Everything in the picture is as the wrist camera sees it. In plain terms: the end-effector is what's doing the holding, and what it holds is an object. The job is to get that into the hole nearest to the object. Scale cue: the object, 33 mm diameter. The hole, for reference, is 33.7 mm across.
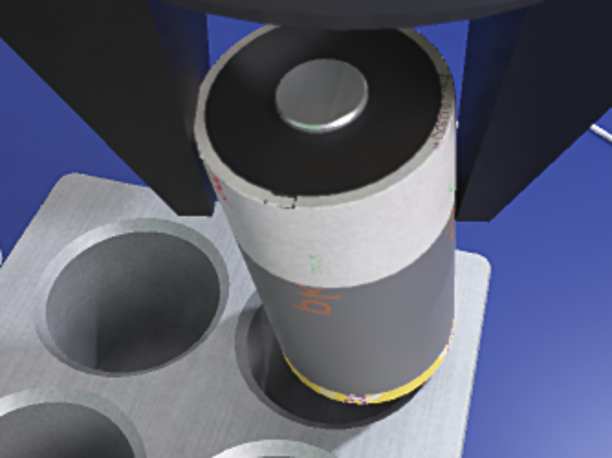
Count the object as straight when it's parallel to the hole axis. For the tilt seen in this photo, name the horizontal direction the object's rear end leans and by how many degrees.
Left, 7°

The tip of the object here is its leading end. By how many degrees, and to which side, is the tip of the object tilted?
7° to the right

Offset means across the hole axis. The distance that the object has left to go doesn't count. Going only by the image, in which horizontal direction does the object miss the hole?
Rightward

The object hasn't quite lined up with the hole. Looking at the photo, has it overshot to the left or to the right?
It has overshot to the right.

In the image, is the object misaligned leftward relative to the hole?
No

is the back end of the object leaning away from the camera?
no

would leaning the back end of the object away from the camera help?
yes

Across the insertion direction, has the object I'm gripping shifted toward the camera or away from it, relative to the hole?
It has shifted away from the camera.
